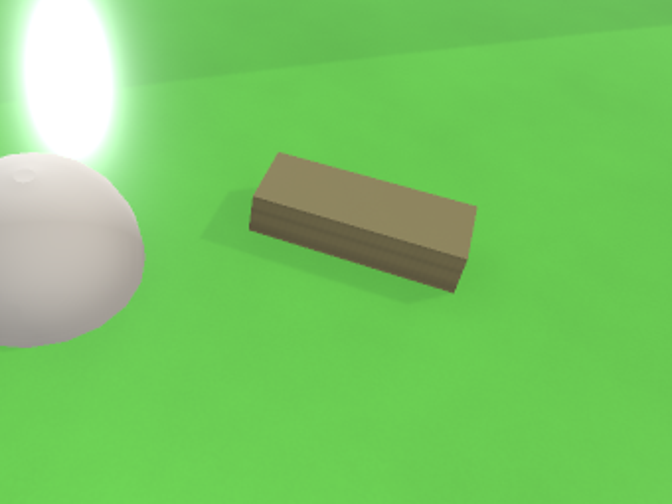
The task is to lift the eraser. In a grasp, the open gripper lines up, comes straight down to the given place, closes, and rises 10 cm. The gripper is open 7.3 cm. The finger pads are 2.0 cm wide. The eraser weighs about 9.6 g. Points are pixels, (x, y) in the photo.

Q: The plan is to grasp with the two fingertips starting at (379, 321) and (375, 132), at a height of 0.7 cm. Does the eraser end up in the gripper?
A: Yes
